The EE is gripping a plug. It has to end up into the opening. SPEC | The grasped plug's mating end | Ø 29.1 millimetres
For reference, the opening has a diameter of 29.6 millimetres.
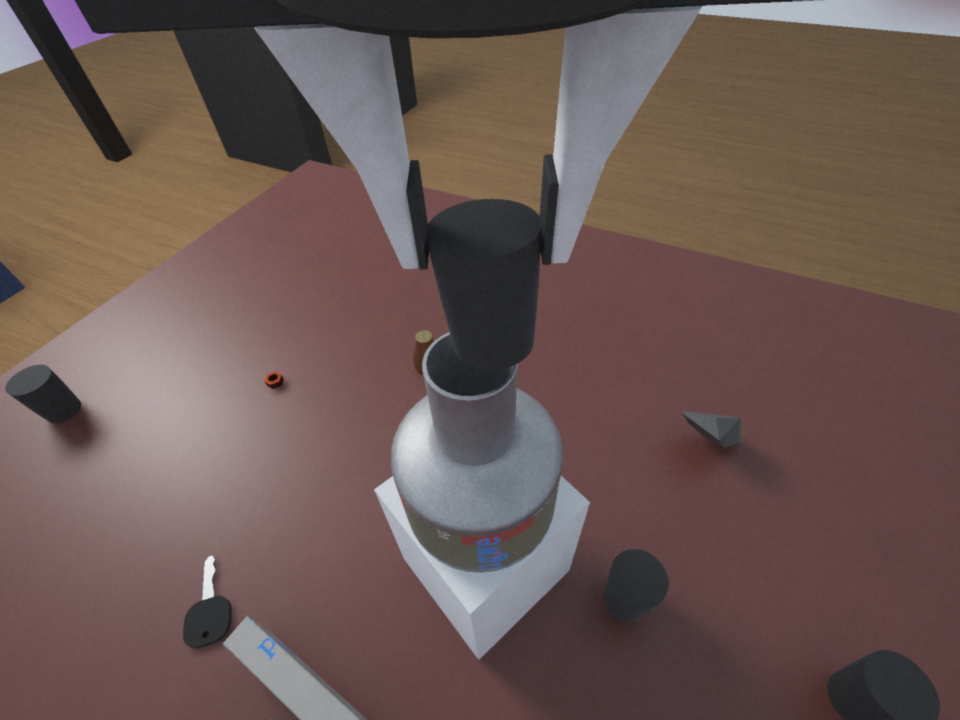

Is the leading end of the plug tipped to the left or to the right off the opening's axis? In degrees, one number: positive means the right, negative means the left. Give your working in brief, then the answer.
Leading end at (493, 341)
30 mm back along its center line: (486, 262)
If it were straight, that would be at (492, 267)
The difference has a component of 5.4 px to the left
At about 3.58 px/mm, that's 5.4 / 3.58 = 1.5 mm
Its top leans asin(1.5 / 30) = 3° that way, so its leading end points to the right
So: +3
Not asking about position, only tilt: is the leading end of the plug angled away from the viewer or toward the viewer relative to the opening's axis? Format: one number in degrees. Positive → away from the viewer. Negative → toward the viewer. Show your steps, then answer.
If it were straight, the plug would be seen about 43° from end-on
It's seen about 48° from end-on
Its top leans 48 - 43 = 5° away from the viewer, so its leading end points toward the viewer
So: -5
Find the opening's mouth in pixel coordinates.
(469, 361)
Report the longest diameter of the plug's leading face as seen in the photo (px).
80
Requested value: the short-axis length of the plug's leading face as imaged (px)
54
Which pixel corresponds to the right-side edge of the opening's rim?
(513, 358)
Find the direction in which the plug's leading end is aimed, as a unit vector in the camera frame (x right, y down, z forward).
[0.09, 0.71, 0.70]
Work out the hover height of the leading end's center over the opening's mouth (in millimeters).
9.0
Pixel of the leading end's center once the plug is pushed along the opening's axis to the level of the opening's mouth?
(494, 359)
